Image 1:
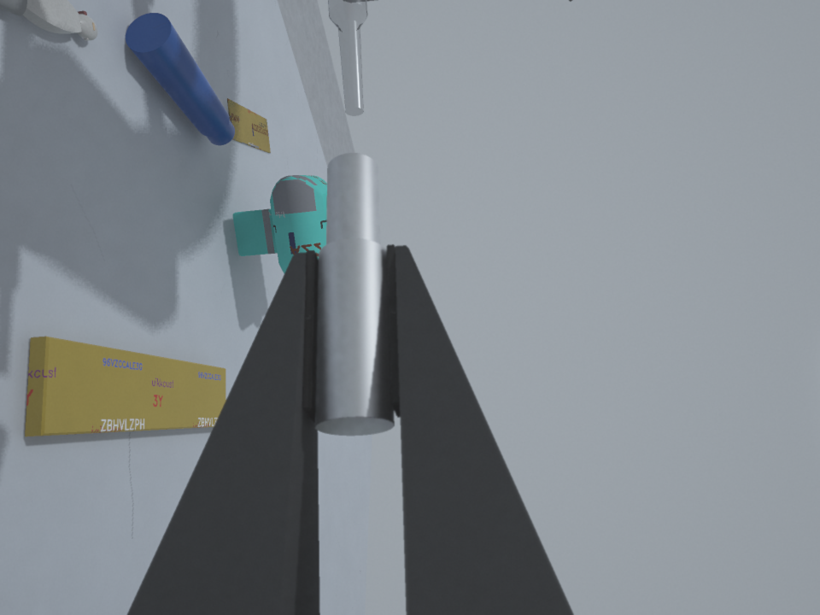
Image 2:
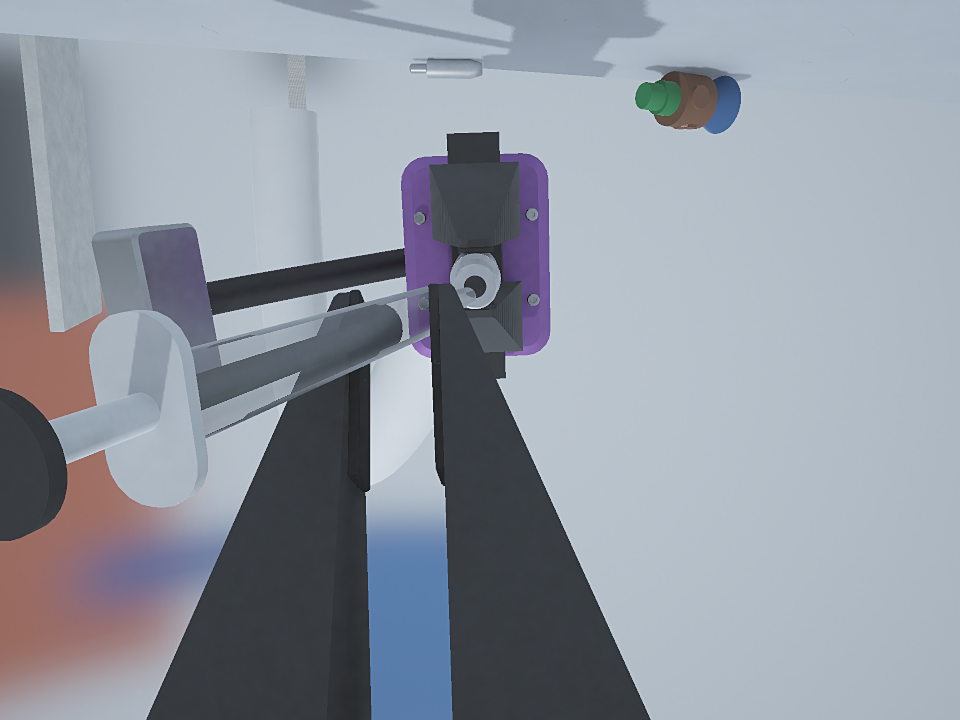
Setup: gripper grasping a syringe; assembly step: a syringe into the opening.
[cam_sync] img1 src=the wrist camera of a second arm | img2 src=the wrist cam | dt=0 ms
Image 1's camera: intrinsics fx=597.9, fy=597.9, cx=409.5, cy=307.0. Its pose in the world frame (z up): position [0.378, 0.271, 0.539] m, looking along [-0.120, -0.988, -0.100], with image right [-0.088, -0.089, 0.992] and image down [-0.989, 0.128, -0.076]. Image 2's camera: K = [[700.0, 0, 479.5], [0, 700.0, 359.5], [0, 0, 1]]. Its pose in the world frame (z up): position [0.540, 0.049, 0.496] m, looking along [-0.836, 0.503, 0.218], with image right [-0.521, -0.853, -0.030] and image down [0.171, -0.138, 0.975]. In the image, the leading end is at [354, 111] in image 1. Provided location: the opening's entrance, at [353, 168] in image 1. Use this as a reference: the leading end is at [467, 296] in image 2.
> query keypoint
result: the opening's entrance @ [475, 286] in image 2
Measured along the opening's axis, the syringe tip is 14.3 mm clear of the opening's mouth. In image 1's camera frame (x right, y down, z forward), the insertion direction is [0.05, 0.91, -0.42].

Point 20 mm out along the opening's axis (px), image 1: [352, 98]
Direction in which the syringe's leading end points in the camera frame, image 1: [0.08, 0.99, -0.15]
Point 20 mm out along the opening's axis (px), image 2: [474, 295]
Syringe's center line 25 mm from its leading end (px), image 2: [430, 309]
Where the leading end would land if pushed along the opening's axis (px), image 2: [468, 289]
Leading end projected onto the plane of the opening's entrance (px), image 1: [355, 162]
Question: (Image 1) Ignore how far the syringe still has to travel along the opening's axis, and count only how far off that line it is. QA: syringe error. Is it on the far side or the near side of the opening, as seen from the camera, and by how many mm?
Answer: Near side, 1.8 mm
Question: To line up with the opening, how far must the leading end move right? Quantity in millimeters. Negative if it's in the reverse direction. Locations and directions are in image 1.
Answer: -0.5
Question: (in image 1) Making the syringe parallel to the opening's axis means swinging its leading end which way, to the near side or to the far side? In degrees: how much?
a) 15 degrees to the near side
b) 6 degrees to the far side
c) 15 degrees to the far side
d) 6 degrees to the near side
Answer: a
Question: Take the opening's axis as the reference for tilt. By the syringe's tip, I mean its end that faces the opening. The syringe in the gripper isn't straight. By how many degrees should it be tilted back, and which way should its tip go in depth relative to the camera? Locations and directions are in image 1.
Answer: 15°, tip toward the camera
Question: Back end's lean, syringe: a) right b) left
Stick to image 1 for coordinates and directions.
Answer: b
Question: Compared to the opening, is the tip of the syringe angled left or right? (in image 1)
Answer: Right.
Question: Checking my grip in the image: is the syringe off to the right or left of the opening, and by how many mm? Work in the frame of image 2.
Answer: Left, 1.7 mm
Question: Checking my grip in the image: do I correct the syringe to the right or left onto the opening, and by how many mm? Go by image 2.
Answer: Right, 1.7 mm
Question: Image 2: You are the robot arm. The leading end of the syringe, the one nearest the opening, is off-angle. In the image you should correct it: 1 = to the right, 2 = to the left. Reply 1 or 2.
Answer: 2
